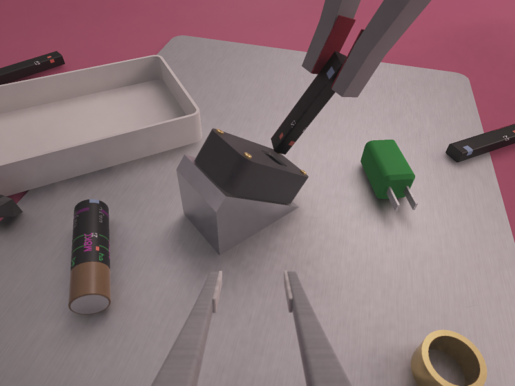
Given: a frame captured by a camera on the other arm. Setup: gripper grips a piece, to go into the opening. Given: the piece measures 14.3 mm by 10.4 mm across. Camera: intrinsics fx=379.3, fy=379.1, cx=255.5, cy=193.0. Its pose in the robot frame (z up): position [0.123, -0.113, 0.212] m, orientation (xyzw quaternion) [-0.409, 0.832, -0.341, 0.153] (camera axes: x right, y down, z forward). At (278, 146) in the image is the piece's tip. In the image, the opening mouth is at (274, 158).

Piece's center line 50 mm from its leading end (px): (318, 93)
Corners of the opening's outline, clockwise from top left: (261, 150), (271, 153), (286, 166), (276, 163)
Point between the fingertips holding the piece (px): (329, 81)
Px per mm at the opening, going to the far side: 0.3
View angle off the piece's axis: 57°
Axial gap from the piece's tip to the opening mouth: 4.5 mm
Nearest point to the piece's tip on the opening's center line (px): (277, 152)
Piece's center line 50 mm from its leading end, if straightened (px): (317, 84)
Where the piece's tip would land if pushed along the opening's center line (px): (274, 151)
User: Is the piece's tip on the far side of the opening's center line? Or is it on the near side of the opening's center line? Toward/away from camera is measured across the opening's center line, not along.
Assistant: Far side
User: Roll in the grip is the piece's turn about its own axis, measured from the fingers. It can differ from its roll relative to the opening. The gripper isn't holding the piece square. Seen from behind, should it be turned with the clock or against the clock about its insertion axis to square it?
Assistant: It should be turned against the clock.
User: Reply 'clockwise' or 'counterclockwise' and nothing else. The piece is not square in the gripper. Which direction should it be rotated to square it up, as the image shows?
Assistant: counterclockwise
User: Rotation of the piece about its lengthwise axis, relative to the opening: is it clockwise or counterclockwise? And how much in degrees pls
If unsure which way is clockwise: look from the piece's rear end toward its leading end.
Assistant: Clockwise, 21°
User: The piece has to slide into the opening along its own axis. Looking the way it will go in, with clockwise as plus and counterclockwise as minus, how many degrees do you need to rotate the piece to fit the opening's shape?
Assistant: -21°
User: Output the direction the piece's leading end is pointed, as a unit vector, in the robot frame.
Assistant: [0.30, 0.35, -0.89]
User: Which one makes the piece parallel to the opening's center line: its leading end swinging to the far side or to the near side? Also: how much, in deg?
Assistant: Near side, 24°
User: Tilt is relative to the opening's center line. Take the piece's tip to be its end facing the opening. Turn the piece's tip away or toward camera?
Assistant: toward
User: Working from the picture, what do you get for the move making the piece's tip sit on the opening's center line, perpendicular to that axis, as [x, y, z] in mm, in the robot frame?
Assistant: [-15.4, 14.7, 12.0]
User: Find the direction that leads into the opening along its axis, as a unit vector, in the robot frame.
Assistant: [0.00, 0.63, -0.78]
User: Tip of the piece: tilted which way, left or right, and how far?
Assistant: 5° to the left
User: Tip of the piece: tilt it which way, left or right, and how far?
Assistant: 5° to the right
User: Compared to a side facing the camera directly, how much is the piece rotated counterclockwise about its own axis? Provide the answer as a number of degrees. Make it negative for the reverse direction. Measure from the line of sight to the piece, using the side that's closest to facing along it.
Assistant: 36
